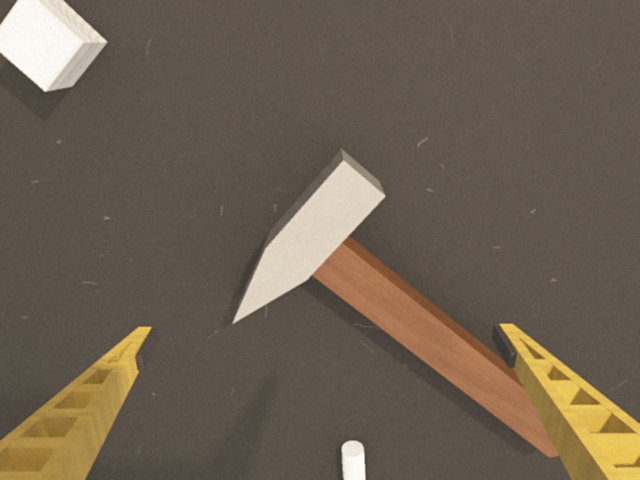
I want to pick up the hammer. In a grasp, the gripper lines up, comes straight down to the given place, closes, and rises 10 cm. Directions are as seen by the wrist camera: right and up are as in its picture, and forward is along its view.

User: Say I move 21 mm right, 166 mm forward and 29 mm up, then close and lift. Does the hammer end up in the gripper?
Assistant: No

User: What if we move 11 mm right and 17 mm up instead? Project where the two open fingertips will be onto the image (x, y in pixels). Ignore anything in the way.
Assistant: [198, 276] and [531, 273]

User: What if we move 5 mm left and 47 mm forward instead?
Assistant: [184, 311] and [436, 309]

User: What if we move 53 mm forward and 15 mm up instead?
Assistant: [201, 270] and [446, 268]

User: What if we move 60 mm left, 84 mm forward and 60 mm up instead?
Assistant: [87, 169] and [298, 167]

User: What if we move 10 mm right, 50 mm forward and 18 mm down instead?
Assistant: [225, 355] and [473, 353]

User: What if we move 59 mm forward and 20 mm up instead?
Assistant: [205, 258] and [442, 256]

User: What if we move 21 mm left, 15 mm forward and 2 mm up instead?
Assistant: [110, 318] and [411, 315]
